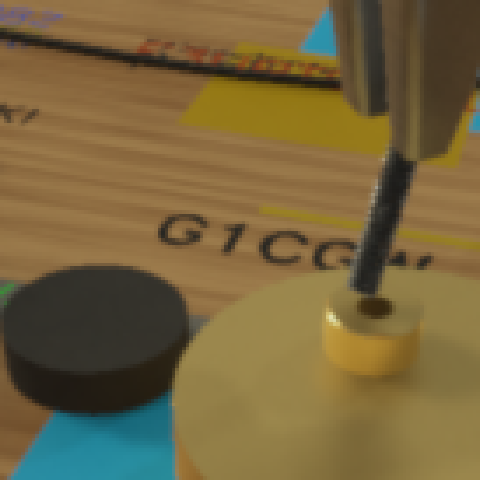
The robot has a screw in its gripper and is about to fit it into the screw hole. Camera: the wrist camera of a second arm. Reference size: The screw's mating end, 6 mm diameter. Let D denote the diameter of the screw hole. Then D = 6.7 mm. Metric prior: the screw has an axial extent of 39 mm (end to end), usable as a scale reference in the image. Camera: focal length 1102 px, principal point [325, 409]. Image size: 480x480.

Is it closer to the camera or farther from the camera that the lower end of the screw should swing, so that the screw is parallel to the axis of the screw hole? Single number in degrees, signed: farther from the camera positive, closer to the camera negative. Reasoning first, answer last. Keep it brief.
If it were straight, the screw would be seen about 56° from end-on
It's seen about 72° from end-on
Its back end leans 72 - 56 = 16° farther from the camera, so its lower end points closer to the camera
Answer: +16
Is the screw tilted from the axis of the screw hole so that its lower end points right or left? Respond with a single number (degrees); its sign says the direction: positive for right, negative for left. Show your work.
Lower end at [361, 290]
20 mm back along its center line: [396, 178]
If it were straight, that would be at [370, 185]
The difference has a component of 24.8 px right
At about 6.22 px/mm, that's 24.8 / 6.22 = 4.0 mm
Its back end leans asin(4.0 / 20) = 12° that way, so its lower end points left
Answer: -12
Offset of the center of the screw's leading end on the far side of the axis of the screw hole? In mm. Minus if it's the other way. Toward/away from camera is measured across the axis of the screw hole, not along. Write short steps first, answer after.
Lower end at [361, 290], screw hole at [375, 307]
Gap along the axis ≈ 2.6 mm
Pushed straight in, it lands at [360, 302]
Its miss has a component of 3.2 px farther from the camera
Scale that way ≈ 3.34 px/mm
Offset = 3.2 / 3.34 = 1.0 mm
Answer: +1.0
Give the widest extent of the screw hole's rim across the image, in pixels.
39 px
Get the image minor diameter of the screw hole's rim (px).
22 px
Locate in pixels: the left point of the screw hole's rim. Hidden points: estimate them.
[356, 305]
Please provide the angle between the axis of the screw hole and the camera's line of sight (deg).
55°
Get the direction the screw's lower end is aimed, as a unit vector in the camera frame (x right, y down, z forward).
[-0.27, 0.87, 0.41]
